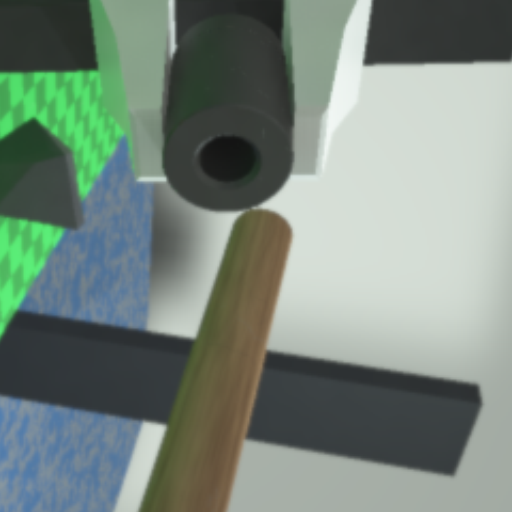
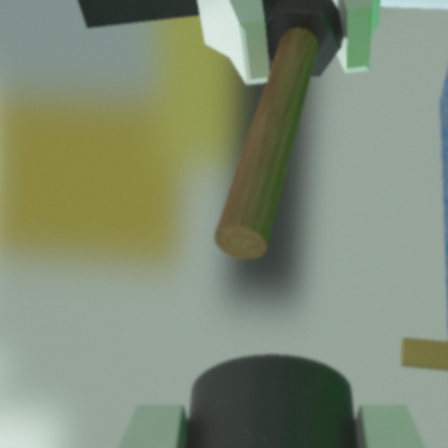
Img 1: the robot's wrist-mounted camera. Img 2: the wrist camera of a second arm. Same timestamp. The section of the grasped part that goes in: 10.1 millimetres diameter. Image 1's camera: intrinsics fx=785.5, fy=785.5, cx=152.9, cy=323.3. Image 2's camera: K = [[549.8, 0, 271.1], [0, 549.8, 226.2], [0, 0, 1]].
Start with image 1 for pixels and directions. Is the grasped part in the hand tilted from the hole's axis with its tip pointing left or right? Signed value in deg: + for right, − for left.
11
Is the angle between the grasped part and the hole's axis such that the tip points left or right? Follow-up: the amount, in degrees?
Right, 11°
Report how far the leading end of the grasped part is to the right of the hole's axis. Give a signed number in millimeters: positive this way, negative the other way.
6
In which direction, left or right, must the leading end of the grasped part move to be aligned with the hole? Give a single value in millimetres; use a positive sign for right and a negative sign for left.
-6
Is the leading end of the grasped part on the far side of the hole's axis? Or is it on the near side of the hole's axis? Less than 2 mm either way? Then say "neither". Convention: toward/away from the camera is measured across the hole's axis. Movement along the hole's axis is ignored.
Near side
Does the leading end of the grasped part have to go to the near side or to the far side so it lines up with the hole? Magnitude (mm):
Far side, 5 mm
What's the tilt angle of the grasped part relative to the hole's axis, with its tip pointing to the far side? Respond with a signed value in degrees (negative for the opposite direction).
4
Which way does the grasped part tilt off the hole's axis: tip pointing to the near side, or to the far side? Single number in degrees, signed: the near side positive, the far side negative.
-4
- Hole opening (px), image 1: (227, 162)
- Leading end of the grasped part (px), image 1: (262, 233)
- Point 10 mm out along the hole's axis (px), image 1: (226, 195)
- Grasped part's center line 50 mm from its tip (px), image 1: (191, 483)
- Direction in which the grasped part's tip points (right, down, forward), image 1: [0.27, -0.68, 0.68]
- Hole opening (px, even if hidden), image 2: (271, 393)
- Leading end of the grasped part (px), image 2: (240, 242)
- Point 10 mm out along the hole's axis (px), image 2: (271, 338)
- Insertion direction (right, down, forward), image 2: [0.00, 0.73, -0.68]
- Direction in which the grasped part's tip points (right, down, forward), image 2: [-0.20, 0.76, -0.62]
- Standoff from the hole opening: 27 mm
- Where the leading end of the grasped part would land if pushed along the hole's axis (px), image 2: (233, 376)
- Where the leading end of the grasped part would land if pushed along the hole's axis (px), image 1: (258, 137)
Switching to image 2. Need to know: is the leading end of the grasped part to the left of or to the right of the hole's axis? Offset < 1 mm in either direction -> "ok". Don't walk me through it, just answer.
Left
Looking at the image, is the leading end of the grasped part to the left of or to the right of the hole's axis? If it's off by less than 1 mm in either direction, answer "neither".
Left
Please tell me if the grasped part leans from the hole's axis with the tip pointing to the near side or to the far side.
Far side
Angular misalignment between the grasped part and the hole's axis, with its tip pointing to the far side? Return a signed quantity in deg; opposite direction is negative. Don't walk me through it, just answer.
4
